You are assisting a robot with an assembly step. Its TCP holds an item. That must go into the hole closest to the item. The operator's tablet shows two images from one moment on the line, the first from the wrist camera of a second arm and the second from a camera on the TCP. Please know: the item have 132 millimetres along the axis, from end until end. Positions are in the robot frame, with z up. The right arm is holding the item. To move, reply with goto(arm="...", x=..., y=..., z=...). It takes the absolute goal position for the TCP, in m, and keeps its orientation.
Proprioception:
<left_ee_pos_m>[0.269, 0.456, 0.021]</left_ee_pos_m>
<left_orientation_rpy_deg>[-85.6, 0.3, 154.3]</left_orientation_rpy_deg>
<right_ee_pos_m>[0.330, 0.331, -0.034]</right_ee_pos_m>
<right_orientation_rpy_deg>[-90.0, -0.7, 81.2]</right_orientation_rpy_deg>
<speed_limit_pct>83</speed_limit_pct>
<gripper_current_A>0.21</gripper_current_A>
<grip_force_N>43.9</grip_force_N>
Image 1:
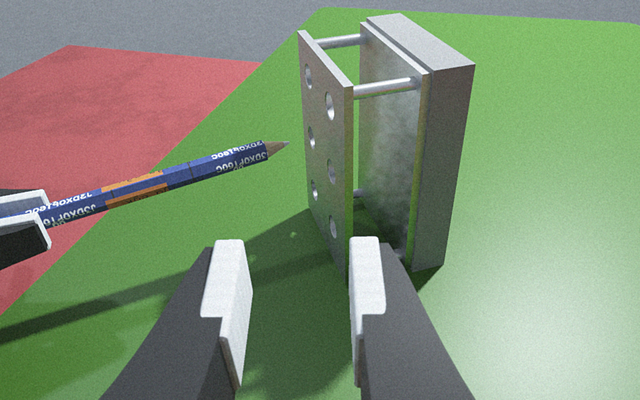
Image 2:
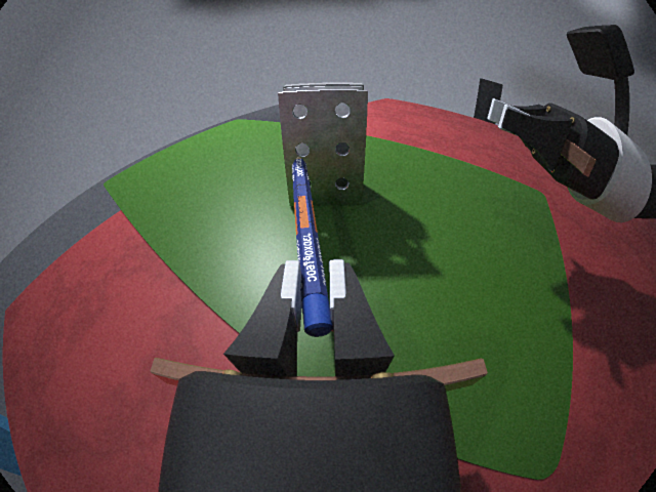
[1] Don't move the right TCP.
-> goto(arm="right", x=0.330, y=0.331, z=-0.034)

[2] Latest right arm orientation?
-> [-90.0, -0.7, 81.2]
